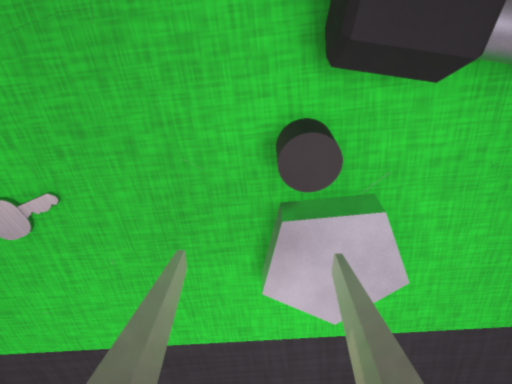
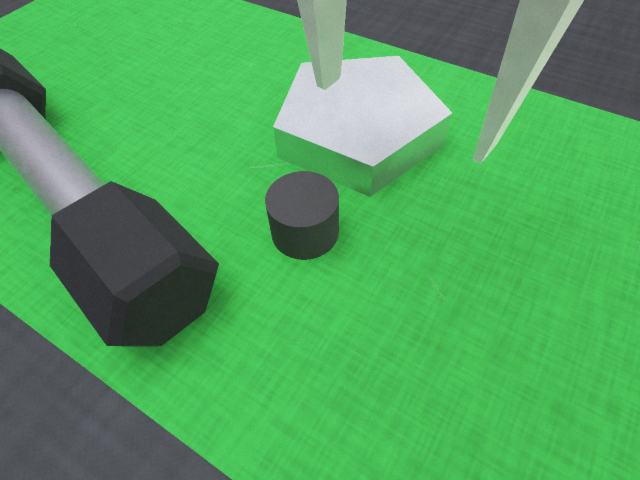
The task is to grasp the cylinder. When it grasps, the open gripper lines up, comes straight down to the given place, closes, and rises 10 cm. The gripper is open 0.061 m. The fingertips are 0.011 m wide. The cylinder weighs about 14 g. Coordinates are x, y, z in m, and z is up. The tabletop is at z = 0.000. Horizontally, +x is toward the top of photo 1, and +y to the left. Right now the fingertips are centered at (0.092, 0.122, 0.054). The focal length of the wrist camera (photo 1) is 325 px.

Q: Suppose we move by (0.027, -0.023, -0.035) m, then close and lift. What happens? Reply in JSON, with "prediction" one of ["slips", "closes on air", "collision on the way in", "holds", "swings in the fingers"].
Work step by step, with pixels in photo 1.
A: Open fingertips: (243, 164) and (374, 167)
Their height above the table: 0.019 m
Way in: clear.
The fingers overlap it by 0.004 m from their tips.
Width at the pads: 0.029 m
Once gripped, the pads press on it head-on.
Weight: about 14 g
Center of mass: (307, 154), 0.003 m horizontally from the middle of where it's gripped
The pads can hold that.
Answer: {"prediction": "holds"}
